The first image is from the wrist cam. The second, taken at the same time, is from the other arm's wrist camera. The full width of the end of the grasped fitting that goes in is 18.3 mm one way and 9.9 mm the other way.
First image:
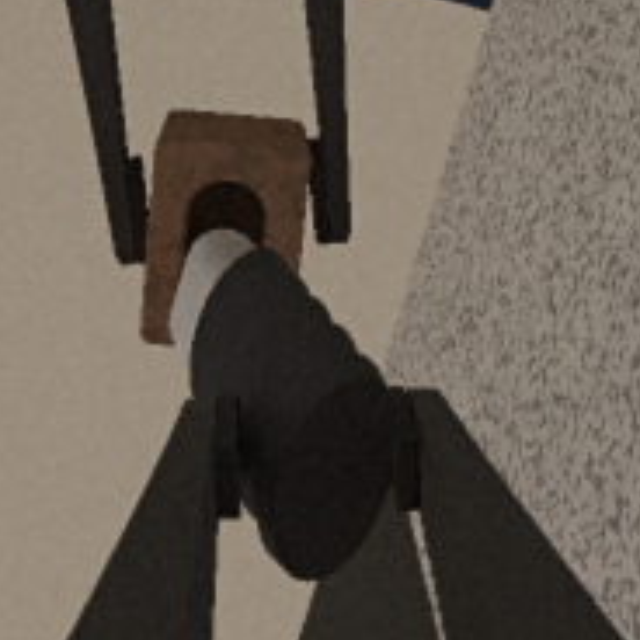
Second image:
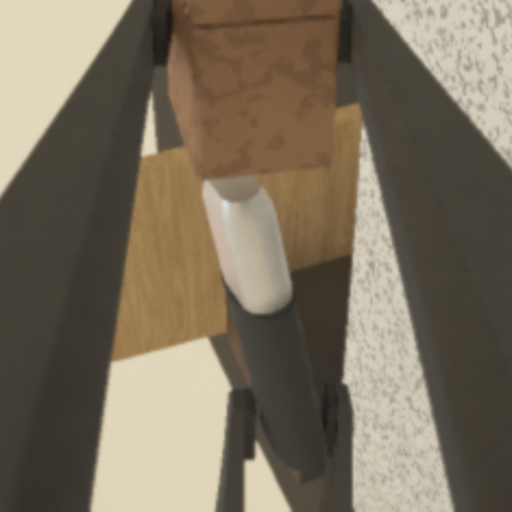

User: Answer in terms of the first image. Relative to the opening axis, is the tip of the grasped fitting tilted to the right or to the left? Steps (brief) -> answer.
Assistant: Tip at (208, 285)
50 mm back along its center line: (284, 402)
If it were straight, that would be at (194, 395)
The difference has a component of 89.9 px to the right
At about 9.2 px/mm, that's 89.9 / 9.2 = 9.8 mm
Its back end leans asin(9.8 / 50) = 11° that way, so its tip points to the left
Answer: Left
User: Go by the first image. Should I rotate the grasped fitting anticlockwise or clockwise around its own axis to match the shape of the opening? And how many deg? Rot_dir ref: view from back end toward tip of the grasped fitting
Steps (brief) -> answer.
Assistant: Across its tip, its midline runs from (194, 331) to (222, 238)
Matched to the opening, that would run from (204, 332) to (212, 236)
So it's rolled about 12° clockwise
Answer: Anticlockwise, 12 degrees
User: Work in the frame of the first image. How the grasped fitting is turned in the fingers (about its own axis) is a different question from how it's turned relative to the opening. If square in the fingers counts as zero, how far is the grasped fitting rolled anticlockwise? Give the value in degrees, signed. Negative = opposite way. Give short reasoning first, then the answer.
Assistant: Across its tip, its midline runs from (194, 331) to (222, 238)
Square in the fingers, that would run from (211, 332) to (205, 236)
So it's rolled about 20° clockwise
Answer: -20
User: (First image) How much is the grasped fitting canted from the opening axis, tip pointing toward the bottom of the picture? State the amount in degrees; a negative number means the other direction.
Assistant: -1
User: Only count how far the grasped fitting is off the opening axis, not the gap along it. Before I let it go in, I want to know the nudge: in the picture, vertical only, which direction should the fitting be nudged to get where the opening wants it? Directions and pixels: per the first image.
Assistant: Up
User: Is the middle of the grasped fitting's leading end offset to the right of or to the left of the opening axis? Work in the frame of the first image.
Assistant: Left
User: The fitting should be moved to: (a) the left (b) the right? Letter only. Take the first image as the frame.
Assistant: b
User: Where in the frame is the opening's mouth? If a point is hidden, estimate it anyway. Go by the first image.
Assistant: (224, 248)
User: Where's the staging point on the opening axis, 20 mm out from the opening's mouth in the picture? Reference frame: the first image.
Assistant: (220, 281)
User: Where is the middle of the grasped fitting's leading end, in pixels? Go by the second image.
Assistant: (232, 180)
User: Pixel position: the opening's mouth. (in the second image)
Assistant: (245, 127)
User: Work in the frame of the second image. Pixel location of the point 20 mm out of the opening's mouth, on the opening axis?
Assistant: (244, 222)
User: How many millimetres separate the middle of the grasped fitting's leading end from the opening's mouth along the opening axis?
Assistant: 12.4 mm
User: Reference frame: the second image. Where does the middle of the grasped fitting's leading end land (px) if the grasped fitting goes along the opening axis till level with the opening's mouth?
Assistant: (233, 121)
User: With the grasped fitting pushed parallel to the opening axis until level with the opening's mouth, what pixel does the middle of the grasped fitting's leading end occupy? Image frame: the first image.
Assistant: (211, 264)
